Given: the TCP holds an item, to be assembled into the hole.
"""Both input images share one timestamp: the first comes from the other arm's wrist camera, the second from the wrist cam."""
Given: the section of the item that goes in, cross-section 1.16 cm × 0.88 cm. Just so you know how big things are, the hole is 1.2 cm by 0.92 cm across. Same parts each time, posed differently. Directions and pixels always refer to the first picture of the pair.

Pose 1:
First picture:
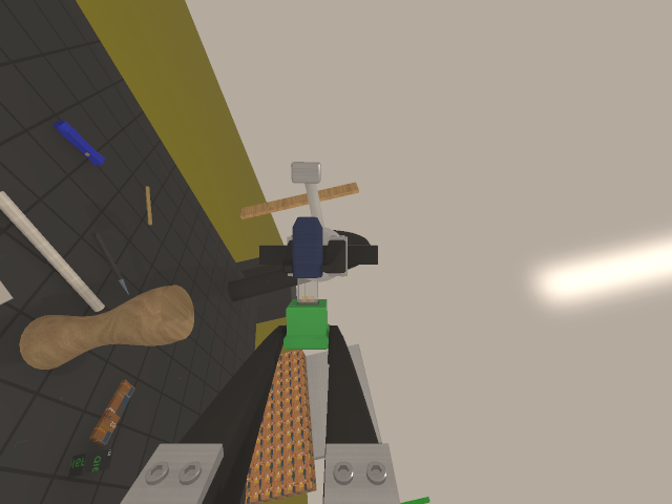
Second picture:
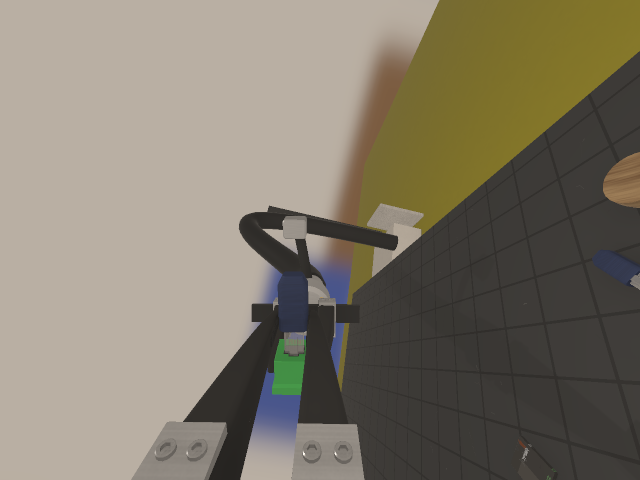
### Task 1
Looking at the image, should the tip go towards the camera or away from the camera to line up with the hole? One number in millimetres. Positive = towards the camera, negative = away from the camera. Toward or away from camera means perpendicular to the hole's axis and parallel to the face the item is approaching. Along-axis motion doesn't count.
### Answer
0.0

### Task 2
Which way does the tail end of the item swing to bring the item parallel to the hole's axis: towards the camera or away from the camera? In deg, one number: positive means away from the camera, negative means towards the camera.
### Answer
0

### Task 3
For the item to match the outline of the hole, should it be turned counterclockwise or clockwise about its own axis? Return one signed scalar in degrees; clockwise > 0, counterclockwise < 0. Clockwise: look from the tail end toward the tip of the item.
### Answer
0

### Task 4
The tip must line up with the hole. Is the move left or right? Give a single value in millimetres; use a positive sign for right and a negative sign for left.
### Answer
0.0
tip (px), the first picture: [308, 301]
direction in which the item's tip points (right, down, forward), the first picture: [0.00, 1.00, 0.06]

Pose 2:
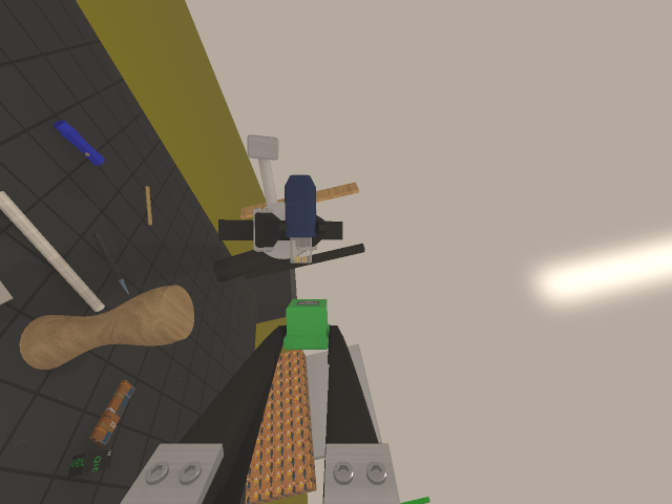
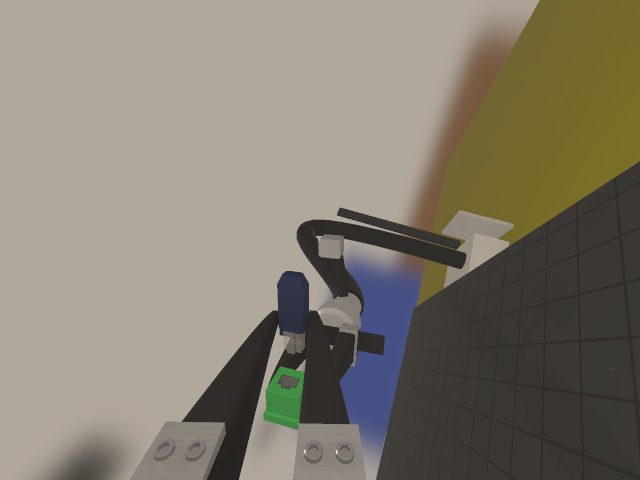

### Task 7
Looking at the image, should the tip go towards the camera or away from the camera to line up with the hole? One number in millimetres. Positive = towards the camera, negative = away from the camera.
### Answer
-1.3

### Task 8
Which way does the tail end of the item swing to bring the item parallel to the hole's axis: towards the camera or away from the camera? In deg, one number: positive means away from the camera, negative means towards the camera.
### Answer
0

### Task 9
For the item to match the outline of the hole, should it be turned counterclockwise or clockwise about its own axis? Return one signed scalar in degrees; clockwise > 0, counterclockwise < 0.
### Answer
-2

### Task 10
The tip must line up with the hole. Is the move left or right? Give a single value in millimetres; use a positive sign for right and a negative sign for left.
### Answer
3.9
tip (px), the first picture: [301, 262]
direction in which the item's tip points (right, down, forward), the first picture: [0.00, 1.00, 0.06]

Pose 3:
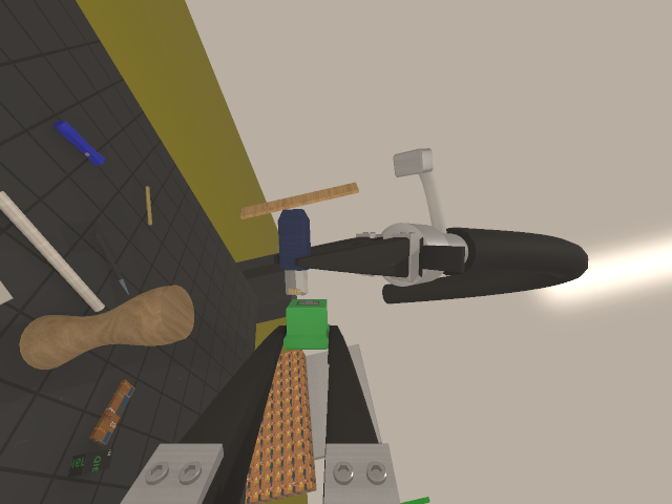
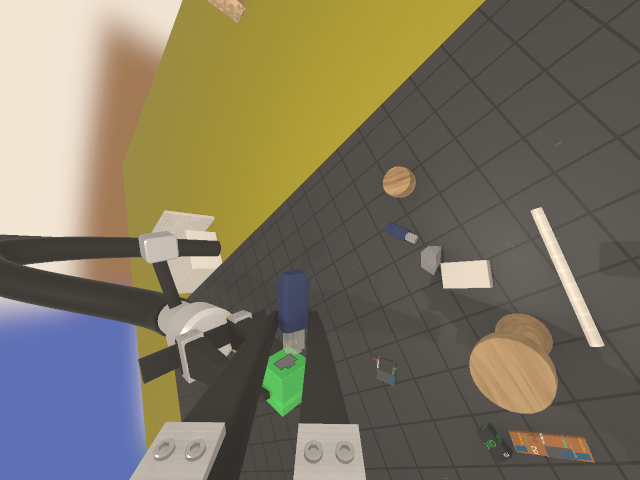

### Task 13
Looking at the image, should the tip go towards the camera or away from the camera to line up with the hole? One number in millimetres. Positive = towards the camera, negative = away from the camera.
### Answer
0.9

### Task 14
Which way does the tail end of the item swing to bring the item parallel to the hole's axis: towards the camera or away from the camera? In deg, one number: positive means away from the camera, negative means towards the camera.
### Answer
1

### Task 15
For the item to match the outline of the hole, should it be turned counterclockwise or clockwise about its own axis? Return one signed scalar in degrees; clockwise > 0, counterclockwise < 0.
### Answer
-15

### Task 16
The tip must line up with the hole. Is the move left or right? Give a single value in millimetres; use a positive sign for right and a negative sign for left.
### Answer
6.5
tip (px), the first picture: [297, 293]
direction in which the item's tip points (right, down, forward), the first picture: [0.03, 1.00, 0.08]

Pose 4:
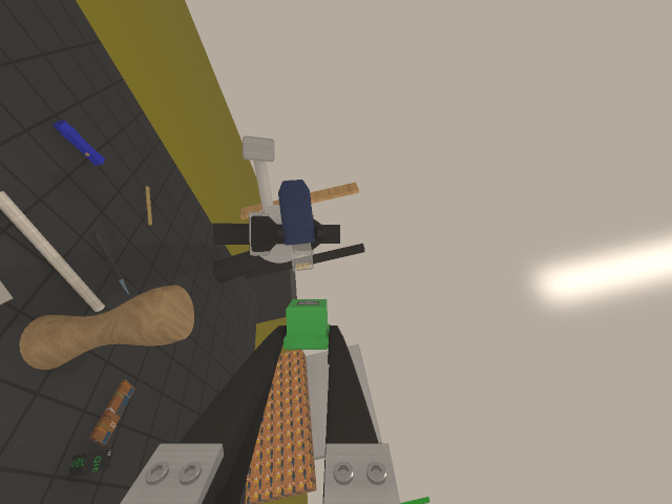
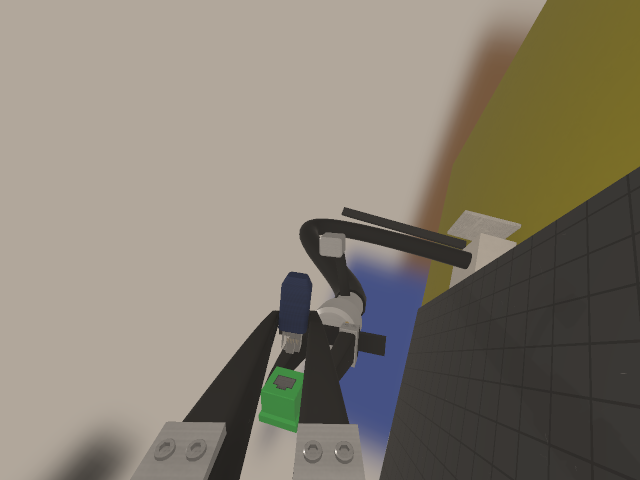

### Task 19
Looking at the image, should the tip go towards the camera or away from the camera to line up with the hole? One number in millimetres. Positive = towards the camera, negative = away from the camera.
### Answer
-6.0

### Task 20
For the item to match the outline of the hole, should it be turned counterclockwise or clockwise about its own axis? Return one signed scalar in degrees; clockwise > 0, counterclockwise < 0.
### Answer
11

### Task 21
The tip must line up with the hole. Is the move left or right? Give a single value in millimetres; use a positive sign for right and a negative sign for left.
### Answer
2.8
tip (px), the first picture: [303, 269]
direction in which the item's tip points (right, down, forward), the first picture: [0.11, 0.99, 0.06]
